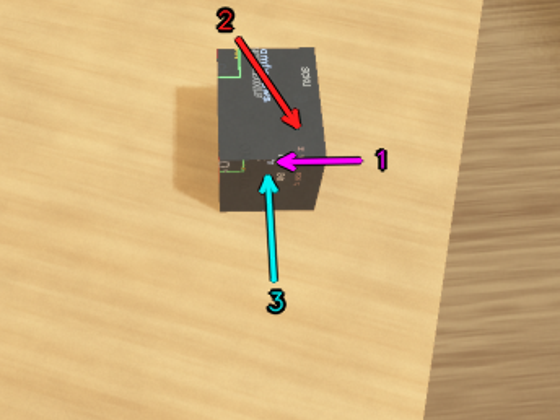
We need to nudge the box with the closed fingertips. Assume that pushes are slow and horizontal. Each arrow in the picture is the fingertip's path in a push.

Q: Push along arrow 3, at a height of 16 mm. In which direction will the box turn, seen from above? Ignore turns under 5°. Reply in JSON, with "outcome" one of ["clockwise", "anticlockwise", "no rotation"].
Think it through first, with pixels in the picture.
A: The push goes from (274, 280) to (267, 177).
In the picture, it goes mostly up.
The center of mass is at (266, 131). Projected to the push's height, it's at (265, 139).
The push's line passes through the center of mass.
Pushing up, through the center of mass, slides it with almost no turn.
Answer: {"outcome": "no rotation"}
